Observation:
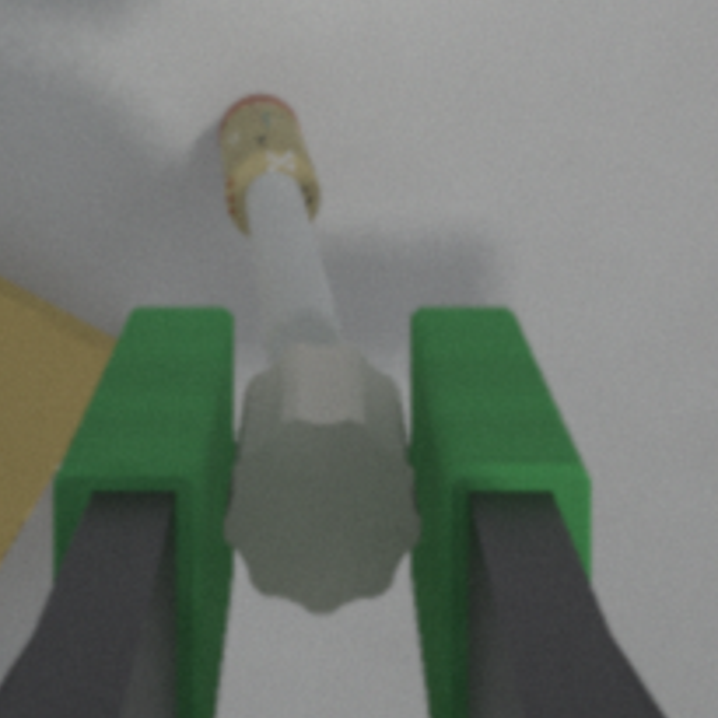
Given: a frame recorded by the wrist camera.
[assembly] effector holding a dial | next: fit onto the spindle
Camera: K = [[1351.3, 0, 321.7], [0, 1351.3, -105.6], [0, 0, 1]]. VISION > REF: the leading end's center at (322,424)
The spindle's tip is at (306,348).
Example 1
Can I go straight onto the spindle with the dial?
No. Swing the dial's rear end 5° to the right and 4° away from the viewer, pivoting on its leading end. Then push it straight on.
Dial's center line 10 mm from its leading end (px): (322,471)
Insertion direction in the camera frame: [-0.09, -0.05, 0.99]
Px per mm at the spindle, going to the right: 9.7
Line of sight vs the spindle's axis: 22°
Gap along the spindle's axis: 17.8 mm
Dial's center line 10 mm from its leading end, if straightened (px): (333,477)
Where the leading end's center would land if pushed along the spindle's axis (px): (305,348)
